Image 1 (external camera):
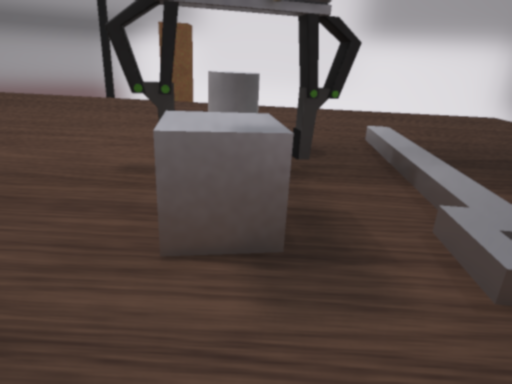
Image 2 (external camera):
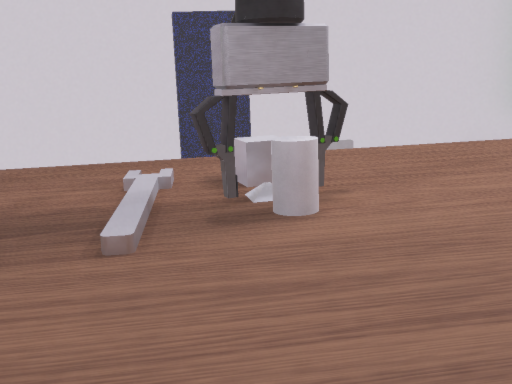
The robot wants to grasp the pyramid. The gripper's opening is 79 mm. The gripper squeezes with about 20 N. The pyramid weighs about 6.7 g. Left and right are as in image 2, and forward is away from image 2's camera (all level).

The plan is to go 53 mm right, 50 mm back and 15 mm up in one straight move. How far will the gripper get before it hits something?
About 43 mm
